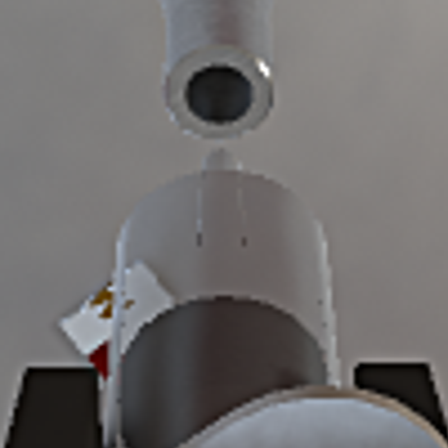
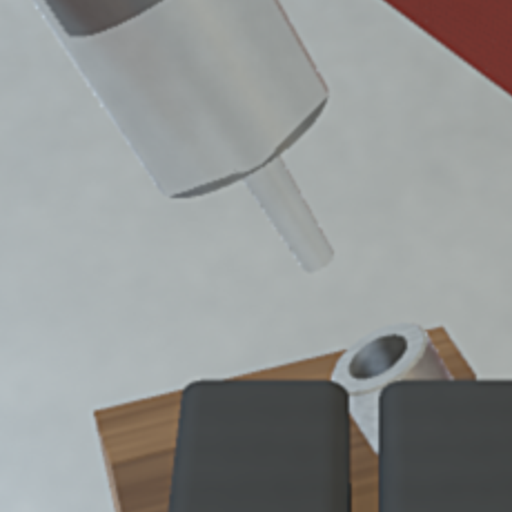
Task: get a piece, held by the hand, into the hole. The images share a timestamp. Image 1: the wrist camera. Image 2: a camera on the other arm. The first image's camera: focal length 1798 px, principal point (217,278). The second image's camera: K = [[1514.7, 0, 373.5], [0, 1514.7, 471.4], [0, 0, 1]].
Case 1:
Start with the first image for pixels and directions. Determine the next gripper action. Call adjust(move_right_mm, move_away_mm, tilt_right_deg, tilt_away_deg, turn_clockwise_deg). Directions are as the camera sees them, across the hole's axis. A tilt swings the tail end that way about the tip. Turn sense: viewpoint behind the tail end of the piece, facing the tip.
adjust(0.0, 0.0, 0, 0, 0)
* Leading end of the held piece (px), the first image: (220,164)
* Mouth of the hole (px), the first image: (219,94)
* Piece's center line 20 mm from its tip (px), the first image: (221,269)
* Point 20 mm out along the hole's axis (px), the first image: (220,188)
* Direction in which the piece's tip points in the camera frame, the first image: [-0.01, -0.60, 0.80]
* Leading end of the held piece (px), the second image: (318,261)
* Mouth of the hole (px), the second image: (377,356)
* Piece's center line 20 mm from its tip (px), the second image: (232,121)
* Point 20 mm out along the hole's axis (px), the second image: (299,229)
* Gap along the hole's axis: 15.2 mm
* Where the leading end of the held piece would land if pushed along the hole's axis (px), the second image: (377,356)
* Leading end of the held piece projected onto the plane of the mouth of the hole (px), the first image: (219,94)
